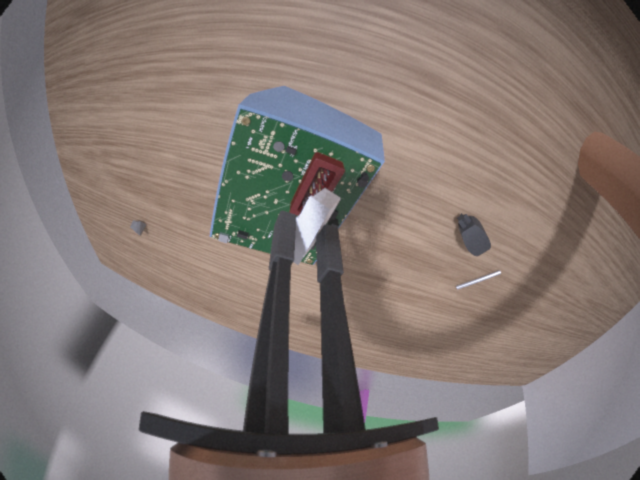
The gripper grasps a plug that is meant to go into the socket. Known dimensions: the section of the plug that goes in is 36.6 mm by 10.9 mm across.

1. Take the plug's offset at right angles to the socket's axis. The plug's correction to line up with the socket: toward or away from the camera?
Toward
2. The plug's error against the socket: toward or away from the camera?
Away
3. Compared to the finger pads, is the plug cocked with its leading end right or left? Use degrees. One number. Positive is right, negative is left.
+27.1
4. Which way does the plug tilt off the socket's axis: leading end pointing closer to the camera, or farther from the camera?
Farther
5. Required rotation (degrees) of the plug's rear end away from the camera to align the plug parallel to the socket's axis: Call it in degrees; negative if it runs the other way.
+21.0
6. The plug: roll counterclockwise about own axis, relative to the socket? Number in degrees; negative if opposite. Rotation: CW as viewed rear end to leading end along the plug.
0.0
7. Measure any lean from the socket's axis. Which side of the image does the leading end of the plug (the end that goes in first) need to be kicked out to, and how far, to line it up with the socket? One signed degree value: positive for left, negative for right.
20.1°
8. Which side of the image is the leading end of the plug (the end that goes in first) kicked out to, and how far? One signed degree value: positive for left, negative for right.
-20.1°
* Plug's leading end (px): [318, 218]
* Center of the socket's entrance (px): [315, 192]
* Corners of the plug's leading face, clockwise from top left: [324, 187], [341, 198], [312, 246], [298, 236]
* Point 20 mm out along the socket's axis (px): [316, 212]
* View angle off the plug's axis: 27.8°
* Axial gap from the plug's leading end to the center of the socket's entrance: 21.3 mm
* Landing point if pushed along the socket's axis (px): [317, 197]
